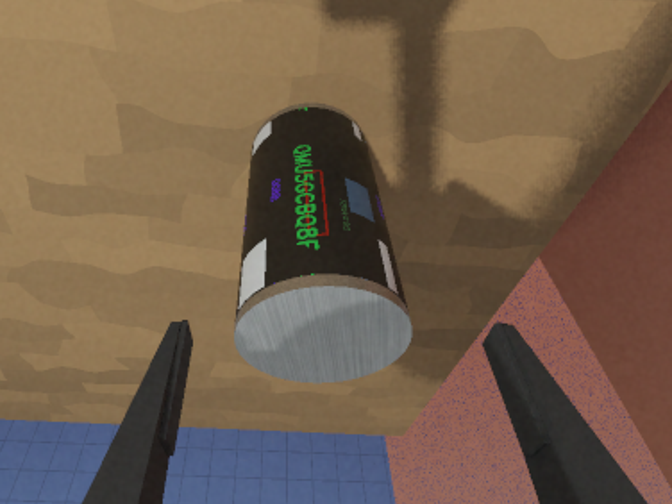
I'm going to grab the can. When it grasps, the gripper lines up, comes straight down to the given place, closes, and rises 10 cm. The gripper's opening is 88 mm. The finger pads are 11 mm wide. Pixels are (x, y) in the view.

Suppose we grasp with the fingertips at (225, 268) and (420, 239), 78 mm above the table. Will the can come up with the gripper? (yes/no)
yes
